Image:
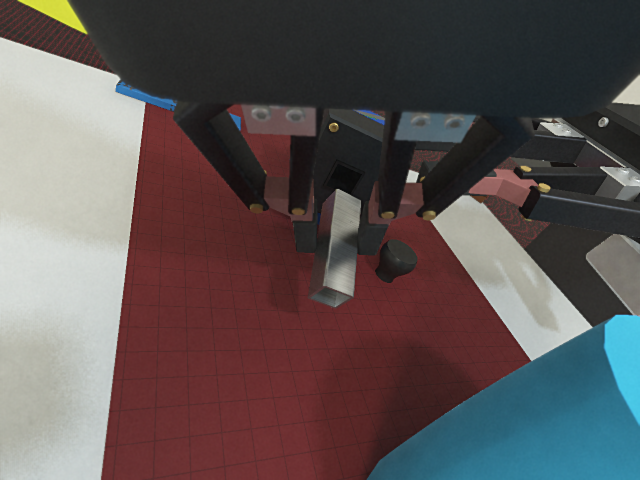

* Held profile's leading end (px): x=341, y=202
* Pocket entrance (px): x=343, y=179
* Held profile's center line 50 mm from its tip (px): x=331, y=288
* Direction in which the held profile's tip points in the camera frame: [0.11, -0.80, 0.59]
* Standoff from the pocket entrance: 31.1 mm
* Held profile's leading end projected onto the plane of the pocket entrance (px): x=340, y=174
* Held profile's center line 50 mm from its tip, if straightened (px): x=344, y=267
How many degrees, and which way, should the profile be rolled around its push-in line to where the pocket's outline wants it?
7° counterclockwise.
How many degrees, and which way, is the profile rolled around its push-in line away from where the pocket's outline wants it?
7° clockwise.
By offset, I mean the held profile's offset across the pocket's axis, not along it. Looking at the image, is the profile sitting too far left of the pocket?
Yes
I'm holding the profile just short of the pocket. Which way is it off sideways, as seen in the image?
Left.
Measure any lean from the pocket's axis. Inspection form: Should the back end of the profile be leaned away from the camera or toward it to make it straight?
The back end should be leaned 16° toward the camera.
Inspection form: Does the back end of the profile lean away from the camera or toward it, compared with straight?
The back end leans 16° away from the camera.
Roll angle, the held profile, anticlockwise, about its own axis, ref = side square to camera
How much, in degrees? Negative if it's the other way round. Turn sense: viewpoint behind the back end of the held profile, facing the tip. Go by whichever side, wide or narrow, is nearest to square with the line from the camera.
-28
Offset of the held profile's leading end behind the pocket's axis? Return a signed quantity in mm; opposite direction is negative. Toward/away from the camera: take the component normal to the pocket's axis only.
-3.7
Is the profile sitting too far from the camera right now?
No
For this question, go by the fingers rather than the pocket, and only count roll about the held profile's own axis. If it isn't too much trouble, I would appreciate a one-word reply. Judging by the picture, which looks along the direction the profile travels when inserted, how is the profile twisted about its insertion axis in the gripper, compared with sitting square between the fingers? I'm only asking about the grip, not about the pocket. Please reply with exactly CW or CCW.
CW
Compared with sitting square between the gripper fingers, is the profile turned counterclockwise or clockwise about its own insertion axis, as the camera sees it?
Clockwise
